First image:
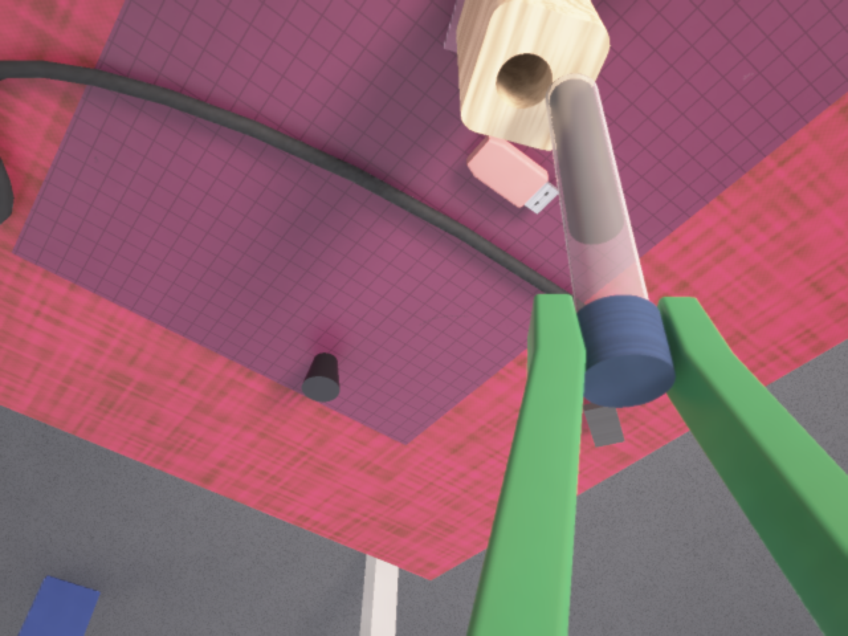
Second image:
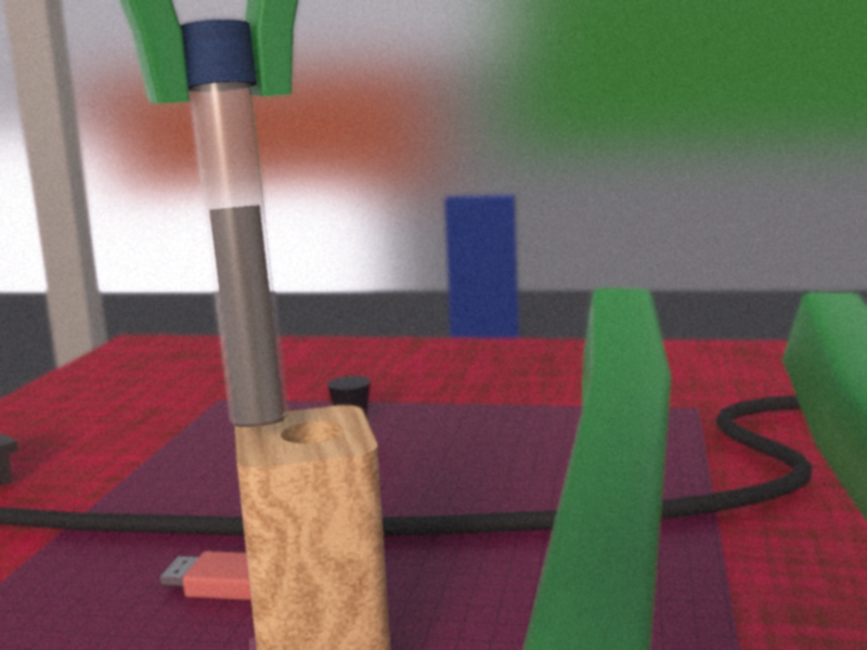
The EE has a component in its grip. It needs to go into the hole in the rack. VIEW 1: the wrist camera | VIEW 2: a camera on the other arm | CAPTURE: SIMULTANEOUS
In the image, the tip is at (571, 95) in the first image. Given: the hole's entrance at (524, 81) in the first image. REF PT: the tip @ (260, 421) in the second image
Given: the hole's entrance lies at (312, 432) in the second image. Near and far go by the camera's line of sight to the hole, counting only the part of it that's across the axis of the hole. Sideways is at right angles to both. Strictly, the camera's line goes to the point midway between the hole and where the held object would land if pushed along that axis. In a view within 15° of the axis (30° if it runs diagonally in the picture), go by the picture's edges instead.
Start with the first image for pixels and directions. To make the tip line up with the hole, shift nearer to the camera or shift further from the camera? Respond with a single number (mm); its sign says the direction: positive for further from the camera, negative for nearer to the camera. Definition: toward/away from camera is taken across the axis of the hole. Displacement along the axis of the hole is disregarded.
-7
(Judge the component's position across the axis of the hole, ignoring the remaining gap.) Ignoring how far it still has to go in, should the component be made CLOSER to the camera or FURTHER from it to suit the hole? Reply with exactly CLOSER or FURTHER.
CLOSER
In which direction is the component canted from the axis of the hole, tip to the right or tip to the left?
Right
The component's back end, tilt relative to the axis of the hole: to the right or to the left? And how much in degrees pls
Left, 4°
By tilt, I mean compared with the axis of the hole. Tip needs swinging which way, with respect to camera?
Away from the camera.
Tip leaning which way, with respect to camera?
Toward the camera.
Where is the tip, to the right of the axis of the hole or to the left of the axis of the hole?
Right
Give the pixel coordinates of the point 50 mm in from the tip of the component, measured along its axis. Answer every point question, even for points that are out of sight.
(594, 213)
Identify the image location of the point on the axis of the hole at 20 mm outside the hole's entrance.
(531, 112)
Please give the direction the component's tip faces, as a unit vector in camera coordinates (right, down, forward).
[0.03, -0.77, 0.64]
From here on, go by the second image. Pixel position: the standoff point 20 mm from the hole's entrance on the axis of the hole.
(305, 357)
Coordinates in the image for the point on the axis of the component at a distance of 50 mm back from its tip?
(236, 223)
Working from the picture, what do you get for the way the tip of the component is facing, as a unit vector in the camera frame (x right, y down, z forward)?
[0.10, 0.99, 0.12]
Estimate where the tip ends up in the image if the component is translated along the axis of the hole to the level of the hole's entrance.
(261, 440)
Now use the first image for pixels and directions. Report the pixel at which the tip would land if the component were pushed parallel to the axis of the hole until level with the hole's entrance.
(568, 87)
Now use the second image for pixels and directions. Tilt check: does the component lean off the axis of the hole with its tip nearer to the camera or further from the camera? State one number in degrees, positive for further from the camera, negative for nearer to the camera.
-8
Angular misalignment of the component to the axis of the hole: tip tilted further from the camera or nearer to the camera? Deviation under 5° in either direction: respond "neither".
Nearer
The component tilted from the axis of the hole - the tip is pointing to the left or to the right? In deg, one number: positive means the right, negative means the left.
1
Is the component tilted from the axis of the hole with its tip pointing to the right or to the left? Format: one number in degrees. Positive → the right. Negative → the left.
1
